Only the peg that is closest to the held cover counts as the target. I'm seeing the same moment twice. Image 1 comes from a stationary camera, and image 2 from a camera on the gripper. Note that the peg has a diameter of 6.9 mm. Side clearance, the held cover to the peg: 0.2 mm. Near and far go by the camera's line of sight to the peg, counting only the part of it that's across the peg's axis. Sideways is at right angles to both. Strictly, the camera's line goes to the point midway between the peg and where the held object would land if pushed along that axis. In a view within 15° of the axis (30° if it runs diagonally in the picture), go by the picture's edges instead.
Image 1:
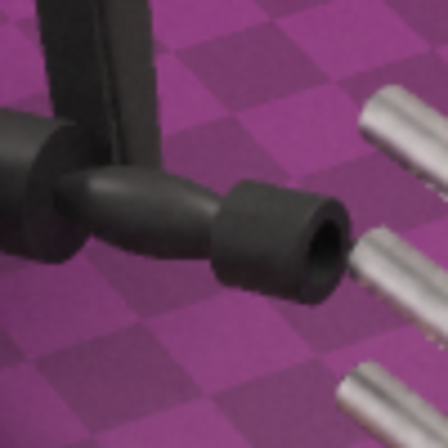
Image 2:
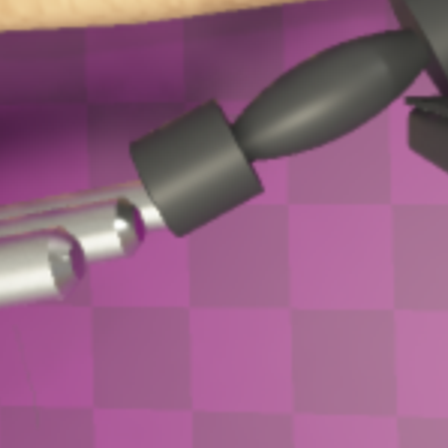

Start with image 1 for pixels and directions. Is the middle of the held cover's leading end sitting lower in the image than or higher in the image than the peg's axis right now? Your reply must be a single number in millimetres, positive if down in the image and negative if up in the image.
+2.8

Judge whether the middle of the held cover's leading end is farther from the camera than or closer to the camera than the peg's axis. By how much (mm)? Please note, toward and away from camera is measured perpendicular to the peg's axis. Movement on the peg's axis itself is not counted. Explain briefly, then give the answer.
Image 1: leading end at (324, 252), peg at (361, 247)
Image 2: leading end at (153, 191), peg at (139, 224)
Let g be the gap along the axis, d the offset away from image 1's camera, and s the offset downward in image 1
s ≈ 2.8 mm
In image 1 it looks 2.9 mm out along the axis: 0.83 g - 0.55 d = 2.9
In image 2 it looks 2.1 mm out along the axis: 0.94 g + 0.27 d + 0.19 s = 2.1
Solving: g = 2.2 mm, d = -1.9 mm
Final answer: Closer, 1.9 mm

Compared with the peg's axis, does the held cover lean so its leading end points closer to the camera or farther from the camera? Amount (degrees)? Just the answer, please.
Farther, 3°

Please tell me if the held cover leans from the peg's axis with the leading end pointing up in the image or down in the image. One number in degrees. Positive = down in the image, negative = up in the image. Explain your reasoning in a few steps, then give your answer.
Leading end at (324, 252)
30 mm back along its center line: (98, 201)
If it were straight, that would be at (149, 120)
The difference has a component of 95.6 px down in the image
At about 8.84 px/mm, that's 95.6 / 8.84 = 10.8 mm
Its back end leans asin(10.8 / 30) = 21° that way, so its leading end points up in the image
Final answer: -21
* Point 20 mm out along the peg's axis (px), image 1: (242, 158)
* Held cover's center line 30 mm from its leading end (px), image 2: (385, 64)
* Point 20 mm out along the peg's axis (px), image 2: (310, 194)
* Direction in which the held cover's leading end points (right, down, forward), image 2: [-0.88, 0.47, -0.07]
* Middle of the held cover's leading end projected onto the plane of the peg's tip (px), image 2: (134, 194)
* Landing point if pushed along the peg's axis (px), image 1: (338, 262)
